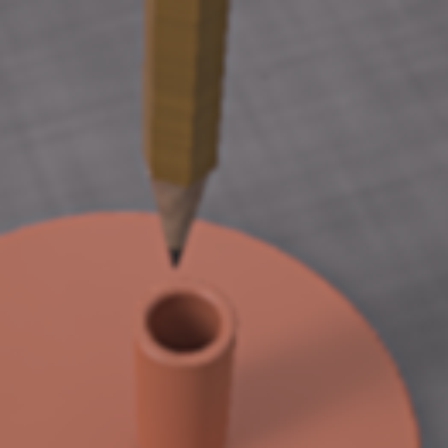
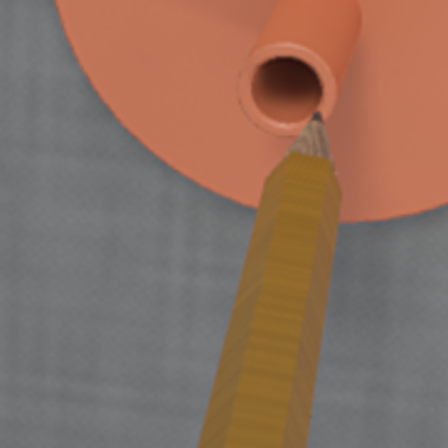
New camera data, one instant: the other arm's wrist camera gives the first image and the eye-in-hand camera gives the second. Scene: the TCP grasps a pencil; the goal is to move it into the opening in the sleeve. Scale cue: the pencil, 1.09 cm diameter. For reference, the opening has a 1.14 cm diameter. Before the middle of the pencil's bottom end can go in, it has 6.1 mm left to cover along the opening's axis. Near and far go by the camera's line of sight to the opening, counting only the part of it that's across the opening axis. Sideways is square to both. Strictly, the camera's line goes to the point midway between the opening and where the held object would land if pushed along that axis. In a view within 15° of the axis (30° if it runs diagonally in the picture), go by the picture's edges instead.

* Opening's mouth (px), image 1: (184, 320)
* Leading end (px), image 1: (174, 265)
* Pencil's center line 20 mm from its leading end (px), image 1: (178, 172)
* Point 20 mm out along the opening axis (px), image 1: (186, 241)
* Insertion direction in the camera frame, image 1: [0.07, 0.52, 0.85]
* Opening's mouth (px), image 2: (285, 91)
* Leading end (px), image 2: (318, 114)
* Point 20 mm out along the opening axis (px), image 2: (262, 143)
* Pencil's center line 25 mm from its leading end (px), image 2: (302, 194)
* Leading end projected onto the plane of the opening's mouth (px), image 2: (323, 99)
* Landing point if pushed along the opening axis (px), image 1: (174, 288)
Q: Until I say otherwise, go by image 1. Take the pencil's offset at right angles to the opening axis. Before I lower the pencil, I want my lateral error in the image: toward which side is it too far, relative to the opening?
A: The left.
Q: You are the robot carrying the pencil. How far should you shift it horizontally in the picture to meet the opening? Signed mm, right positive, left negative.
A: +1.6 mm
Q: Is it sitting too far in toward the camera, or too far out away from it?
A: Too far out away from it
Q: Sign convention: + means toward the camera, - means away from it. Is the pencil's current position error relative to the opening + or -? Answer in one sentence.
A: The error is -.
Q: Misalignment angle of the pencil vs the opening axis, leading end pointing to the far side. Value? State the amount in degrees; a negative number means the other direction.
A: -4.3
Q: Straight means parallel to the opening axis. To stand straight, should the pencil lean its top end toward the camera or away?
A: toward
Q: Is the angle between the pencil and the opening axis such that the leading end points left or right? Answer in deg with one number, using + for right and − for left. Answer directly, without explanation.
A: -1.1
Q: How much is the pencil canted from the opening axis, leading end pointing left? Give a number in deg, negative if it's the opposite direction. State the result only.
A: 1.1
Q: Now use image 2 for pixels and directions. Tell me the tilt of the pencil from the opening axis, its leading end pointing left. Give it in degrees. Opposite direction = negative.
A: 4.2
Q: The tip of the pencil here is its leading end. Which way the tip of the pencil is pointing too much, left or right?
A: It points too much to the left.
